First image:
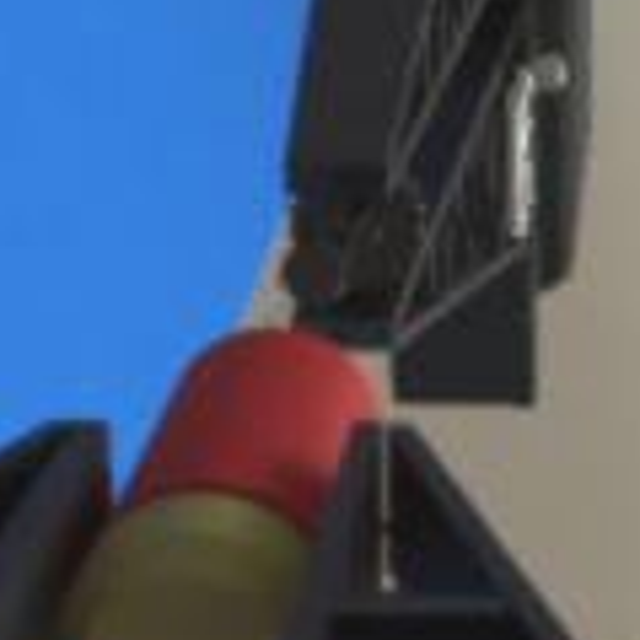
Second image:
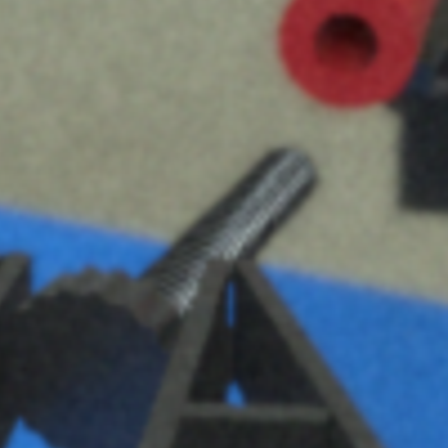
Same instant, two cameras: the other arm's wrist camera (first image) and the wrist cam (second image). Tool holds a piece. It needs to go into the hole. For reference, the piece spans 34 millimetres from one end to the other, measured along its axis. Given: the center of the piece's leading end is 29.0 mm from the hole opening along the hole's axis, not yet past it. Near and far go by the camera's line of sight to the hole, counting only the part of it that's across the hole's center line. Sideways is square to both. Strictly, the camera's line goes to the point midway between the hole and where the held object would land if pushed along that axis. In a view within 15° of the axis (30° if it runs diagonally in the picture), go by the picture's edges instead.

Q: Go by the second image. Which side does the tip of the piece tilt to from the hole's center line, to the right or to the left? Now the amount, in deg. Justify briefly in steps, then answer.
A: Tip at (289, 173)
30 mm back along its center line: (119, 348)
If it were straight, that would be at (201, 356)
The difference has a component of 78.2 px to the left
At about 16.43 px/mm, that's 78.2 / 16.43 = 4.8 mm
Its rear end leans asin(4.8 / 30) = 9° that way, so its tip points to the right
Final answer: Right, 9 deg

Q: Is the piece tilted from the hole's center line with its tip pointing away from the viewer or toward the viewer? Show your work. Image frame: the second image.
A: Tip at (289, 173)
30 mm back along its center line: (119, 348)
If it were straight, that would be at (201, 356)
The difference has a component of 32.5 px away from the viewer
At about 14.24 px/mm, that's 32.5 / 14.24 = 2.3 mm
Its rear end leans asin(2.3 / 30) = 4° that way, so its tip points toward the viewer
Final answer: Toward

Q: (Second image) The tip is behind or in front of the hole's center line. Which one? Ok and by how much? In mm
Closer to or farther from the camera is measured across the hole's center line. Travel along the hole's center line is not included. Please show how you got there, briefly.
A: The second image: tip at (289, 173), hole at (346, 43)
The first image: tip at (312, 274), hole at (274, 426)
Let g be the gap along the axis, d the offset away from the second image's camera, and s the offset to the right in the second image
s ≈ 0.5 mm
In the second image it looks 10.8 mm out along the axis: 0.34 g + 0.94 d = 10.8
In the first image it looks 11.4 mm out along the axis: 0.4 g - 0.64 d + 0.65 s = 11.4
Solving: g = 29.2 mm, d = 0.9 mm
Final answer: Behind, 0.9 mm
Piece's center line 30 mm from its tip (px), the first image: (354, 224)
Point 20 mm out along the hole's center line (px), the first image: (314, 315)
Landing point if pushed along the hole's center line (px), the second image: (346, 56)
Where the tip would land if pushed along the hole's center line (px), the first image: (254, 426)
